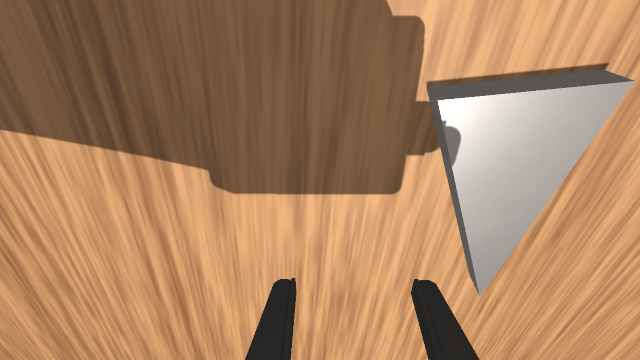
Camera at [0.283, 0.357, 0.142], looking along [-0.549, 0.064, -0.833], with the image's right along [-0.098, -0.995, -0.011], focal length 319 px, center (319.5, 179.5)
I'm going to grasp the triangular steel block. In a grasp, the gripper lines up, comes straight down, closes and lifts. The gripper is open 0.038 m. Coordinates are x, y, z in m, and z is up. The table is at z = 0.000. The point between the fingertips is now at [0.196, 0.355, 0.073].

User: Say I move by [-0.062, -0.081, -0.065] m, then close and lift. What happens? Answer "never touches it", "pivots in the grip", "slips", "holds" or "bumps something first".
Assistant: pivots in the grip
